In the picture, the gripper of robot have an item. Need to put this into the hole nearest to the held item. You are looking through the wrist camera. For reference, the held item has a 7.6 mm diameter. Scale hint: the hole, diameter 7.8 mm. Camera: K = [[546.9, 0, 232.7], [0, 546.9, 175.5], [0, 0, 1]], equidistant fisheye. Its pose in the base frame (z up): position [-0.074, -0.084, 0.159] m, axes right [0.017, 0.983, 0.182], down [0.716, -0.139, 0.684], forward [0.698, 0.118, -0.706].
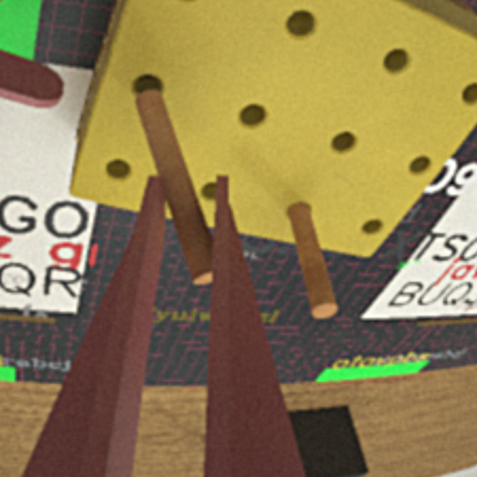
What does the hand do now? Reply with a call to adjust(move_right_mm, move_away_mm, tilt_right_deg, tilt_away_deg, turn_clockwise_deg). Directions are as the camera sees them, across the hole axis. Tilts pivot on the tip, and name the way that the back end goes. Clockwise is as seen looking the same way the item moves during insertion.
adjust(-0.2, -1.5, -16, -19, 0)
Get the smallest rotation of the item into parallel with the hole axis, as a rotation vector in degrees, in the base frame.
[14, -21, -1]
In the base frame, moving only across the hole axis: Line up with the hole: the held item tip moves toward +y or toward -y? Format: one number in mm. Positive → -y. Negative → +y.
0
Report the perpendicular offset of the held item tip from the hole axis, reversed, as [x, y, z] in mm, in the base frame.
[-1.6, 0.0, -0.1]
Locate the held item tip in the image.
[148, 98]
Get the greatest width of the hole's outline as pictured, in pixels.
28
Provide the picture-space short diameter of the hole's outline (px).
24
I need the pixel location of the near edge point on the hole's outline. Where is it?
[148, 75]
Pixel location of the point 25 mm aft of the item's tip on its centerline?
[174, 177]
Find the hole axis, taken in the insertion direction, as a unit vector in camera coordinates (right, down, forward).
[-0.11, -0.67, 0.74]
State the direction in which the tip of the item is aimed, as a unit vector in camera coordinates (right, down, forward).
[-0.33, -0.85, 0.41]
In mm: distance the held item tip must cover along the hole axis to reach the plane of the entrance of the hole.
3 mm
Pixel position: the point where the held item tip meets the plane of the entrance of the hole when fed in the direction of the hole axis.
[148, 92]
